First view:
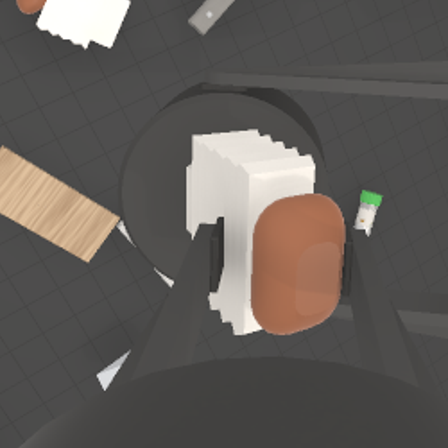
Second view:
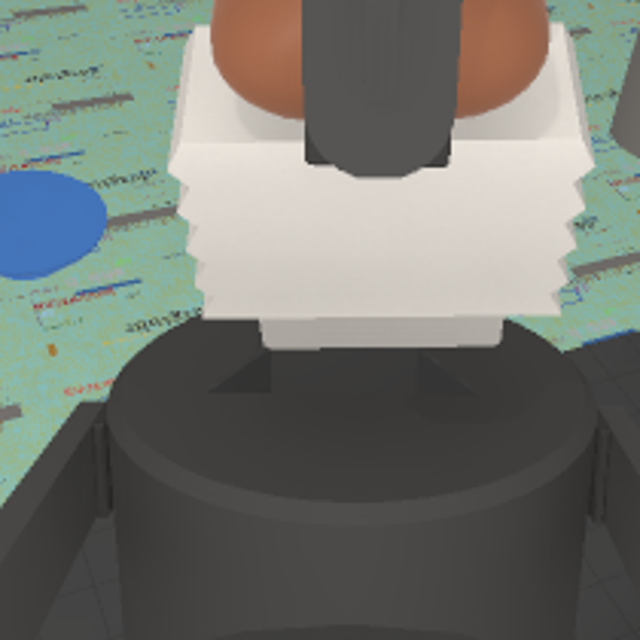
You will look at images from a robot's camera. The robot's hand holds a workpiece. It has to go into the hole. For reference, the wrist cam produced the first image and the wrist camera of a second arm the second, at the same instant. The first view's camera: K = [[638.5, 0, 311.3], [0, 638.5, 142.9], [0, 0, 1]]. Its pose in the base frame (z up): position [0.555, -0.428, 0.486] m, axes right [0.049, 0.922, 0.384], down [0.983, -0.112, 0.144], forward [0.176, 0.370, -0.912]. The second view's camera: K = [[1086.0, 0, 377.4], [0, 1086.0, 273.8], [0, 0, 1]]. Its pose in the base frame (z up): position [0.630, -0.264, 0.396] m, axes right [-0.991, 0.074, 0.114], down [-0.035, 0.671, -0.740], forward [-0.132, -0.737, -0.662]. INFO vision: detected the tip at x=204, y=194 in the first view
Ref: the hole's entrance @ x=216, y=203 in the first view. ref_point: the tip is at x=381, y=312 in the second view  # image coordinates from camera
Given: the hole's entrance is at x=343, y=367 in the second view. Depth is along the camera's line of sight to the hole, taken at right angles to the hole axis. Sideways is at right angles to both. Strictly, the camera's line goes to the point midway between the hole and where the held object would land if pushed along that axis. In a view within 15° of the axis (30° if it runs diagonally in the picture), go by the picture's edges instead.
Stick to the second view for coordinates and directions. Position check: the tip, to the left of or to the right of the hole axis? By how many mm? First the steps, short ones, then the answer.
Tip at x=381, y=312, hole at x=343, y=367
Gap along the axis ≈ 8.1 mm
Pushed straight in, it lands at x=380, y=360
Its miss has a component of 36.3 px to the right
Scale that way ≈ 6.38 px/mm
Offset = 36.3 / 6.38 = 5.7 mm
Answer: right, 5.7 mm
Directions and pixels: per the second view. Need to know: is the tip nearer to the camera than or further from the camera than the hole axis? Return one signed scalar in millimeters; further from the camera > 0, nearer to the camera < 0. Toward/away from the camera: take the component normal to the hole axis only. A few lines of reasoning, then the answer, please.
The second view: tip at x=381, y=312, hole at x=343, y=367
The first view: tip at x=204, y=194, hole at x=216, y=203
Let g be the gap along the axis, d the offset away from the second view's camera, and s the offset to the right in the second view
s ≈ 5.7 mm
In the second view it looks 8.6 mm out along the axis: 0.9 g + 0.44 d - 0.01 s = 8.6
In the first view it looks -4.6 mm across the axis (right is positive): -0.95 d - 0.3 s = -4.6
Solving: g = 8.1 mm, d = 3.0 mm
Answer: 3.0
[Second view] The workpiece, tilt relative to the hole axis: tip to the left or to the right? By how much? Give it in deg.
right, 2°
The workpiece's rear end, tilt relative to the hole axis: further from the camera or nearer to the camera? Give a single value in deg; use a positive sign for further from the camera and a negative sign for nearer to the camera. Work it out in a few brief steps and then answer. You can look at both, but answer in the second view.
If it were straight, the workpiece would be seen about 67° from end-on
It's seen about 35° from end-on
Its rear end leans 67 - 35 = 32° nearer to the camera, so its tip points further from the camera
Answer: -32
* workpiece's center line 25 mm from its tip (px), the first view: x=239, y=220
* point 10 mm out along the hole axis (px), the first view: x=212, y=212
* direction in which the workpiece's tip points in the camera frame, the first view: [-0.55, -0.25, 0.80]
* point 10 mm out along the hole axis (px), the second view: x=344, y=308
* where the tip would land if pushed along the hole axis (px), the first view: x=207, y=187
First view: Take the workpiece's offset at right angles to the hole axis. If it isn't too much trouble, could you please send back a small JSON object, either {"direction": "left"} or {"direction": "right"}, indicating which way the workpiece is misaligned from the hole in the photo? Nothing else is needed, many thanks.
{"direction": "left"}
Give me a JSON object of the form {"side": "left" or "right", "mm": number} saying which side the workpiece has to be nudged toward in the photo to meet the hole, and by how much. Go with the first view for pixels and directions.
{"side": "right", "mm": 4.7}
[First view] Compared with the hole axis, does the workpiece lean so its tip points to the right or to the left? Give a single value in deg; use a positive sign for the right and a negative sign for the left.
-31
